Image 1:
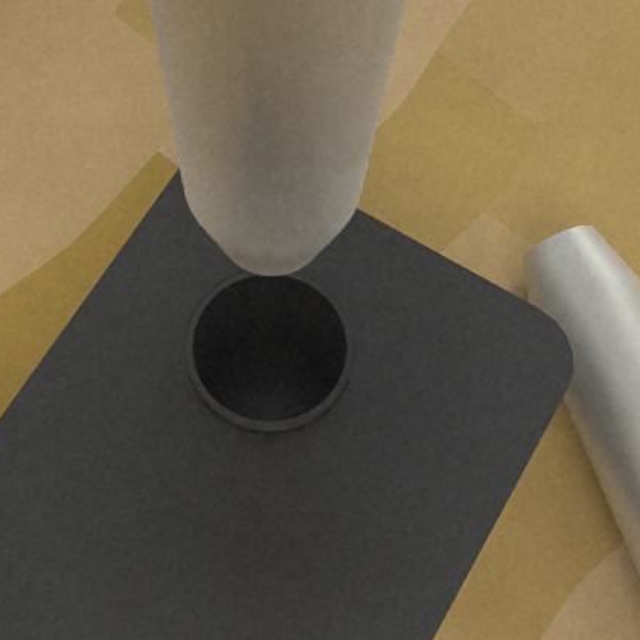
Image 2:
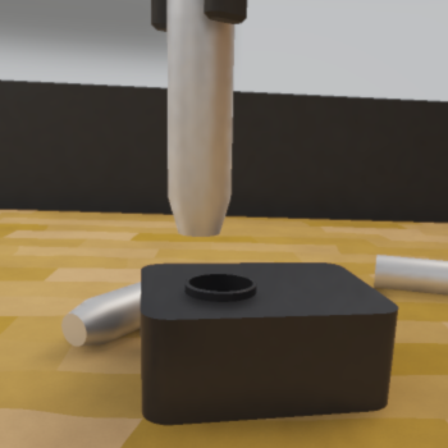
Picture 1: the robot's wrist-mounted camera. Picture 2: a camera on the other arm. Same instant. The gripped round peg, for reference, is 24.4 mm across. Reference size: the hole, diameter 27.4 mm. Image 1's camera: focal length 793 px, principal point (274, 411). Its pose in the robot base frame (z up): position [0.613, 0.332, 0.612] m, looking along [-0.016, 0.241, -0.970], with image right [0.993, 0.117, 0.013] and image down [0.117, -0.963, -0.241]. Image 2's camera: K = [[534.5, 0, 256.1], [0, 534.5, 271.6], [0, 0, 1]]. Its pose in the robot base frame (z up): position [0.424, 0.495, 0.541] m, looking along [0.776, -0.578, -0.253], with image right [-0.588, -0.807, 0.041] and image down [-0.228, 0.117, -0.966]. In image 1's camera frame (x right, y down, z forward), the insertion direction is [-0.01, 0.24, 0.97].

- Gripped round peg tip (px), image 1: (271, 225)
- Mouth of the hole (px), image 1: (269, 346)
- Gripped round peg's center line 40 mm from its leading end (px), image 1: (276, 44)
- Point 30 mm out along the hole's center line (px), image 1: (271, 277)
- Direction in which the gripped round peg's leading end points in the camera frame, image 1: [-0.01, 0.24, 0.97]
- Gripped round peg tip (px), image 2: (199, 232)
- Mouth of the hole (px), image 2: (220, 282)
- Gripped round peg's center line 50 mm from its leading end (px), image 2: (200, 101)
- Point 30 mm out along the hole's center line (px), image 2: (222, 212)
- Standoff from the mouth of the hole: 22 mm
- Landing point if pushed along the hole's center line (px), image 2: (198, 286)
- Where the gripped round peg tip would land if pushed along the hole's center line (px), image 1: (270, 284)
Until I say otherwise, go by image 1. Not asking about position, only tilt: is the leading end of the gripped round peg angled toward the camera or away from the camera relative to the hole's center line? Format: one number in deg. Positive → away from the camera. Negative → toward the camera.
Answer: 0
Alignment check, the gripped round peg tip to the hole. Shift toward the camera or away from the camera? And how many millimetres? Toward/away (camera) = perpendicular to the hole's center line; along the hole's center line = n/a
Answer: Toward, 12 mm
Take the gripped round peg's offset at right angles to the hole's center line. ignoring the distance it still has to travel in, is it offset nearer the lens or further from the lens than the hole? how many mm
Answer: further from the lens, 12 mm
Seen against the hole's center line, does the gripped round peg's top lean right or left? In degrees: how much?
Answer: 0°
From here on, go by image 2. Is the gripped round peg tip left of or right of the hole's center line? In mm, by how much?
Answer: Left, 9 mm
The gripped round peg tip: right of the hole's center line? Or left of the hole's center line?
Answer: Left
